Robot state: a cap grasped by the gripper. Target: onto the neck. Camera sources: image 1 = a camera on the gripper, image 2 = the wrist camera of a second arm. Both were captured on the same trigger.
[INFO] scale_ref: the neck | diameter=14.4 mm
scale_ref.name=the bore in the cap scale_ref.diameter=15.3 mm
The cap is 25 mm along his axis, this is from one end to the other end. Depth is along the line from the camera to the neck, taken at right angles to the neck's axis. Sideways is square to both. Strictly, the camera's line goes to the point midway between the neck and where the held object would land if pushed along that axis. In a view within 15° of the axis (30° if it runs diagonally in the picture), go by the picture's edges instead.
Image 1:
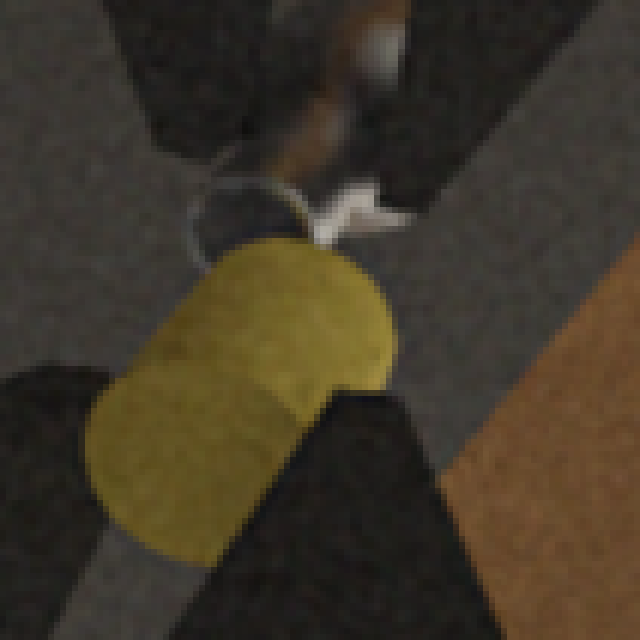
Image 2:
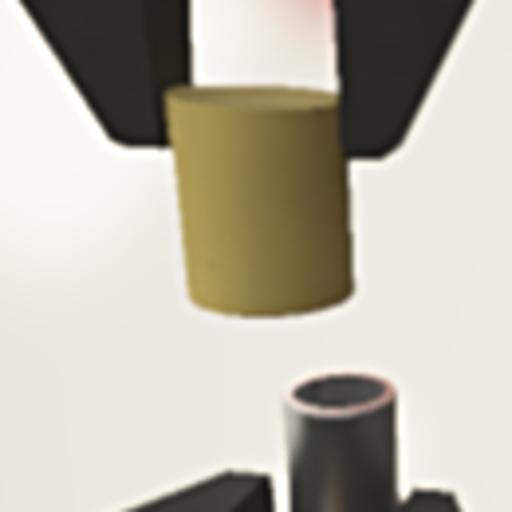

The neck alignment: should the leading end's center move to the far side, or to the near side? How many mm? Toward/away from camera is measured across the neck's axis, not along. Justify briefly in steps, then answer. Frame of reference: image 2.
Image 2: leading end at x=273, y=293, neck at x=339, y=391
Image 1: leading end at x=295, y=330, neck at x=250, y=237
Let g be the gap along the axis, d the offset away from image 2's camera, and s the offset to the right in image 2
s ≈ -7.2 mm
In image 2 it looks 12.8 mm out along the axis: 0.92 g + 0.39 d + 0.01 s = 12.8
In image 1 it looks 9.1 mm across the axis (right is positive): 0.77 d - 0.64 s = 9.1
Solving: g = 11.5 mm, d = 5.8 mm
Final answer: 5.8 mm to the near side
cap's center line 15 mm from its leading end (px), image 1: x=242, y=407
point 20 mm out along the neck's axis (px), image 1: x=175, y=324
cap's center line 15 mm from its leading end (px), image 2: x=265, y=177
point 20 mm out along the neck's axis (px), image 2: x=332, y=240
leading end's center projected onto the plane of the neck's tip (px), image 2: x=280, y=377
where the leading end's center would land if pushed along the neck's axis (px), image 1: x=330, y=280
